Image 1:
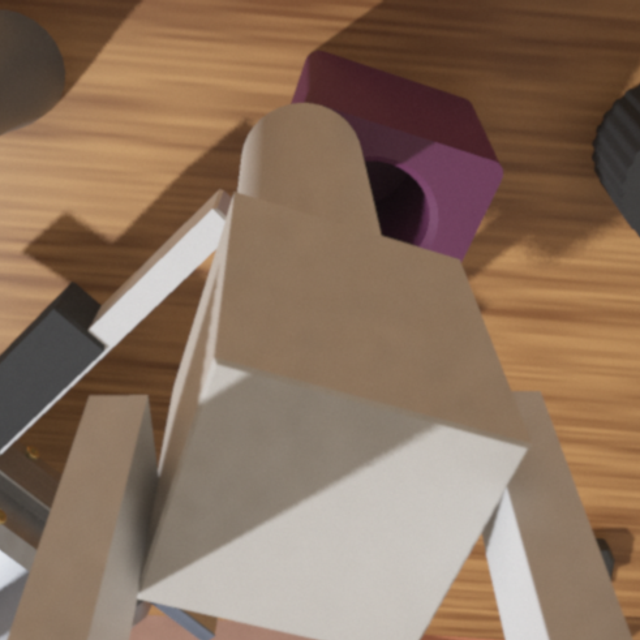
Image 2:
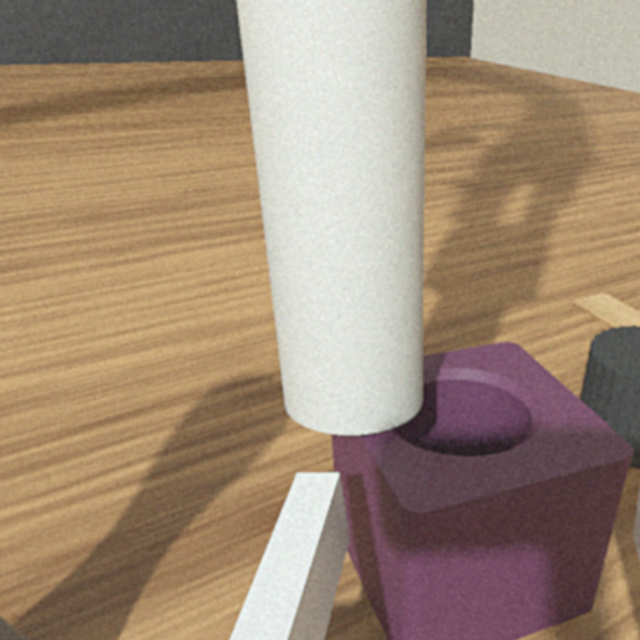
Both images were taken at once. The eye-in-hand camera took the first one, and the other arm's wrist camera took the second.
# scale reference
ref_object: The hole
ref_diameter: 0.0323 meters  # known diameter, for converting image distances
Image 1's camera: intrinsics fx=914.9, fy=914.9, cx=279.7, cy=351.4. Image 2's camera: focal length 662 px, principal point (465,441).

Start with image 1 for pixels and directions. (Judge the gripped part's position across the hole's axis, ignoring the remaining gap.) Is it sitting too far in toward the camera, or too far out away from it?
Too far in toward the camera
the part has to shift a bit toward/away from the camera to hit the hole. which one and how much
away, 18.0 mm
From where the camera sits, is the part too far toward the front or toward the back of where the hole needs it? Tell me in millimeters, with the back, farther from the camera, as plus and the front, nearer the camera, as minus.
-18.0 mm
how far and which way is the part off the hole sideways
15.7 mm left
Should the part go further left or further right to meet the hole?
right
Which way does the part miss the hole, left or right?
left
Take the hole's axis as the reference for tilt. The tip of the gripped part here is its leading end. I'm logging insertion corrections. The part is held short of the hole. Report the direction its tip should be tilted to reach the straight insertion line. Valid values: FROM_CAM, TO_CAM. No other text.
TO_CAM
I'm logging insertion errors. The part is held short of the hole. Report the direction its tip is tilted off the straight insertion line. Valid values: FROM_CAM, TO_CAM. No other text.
FROM_CAM
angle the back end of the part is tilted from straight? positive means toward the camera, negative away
+3°
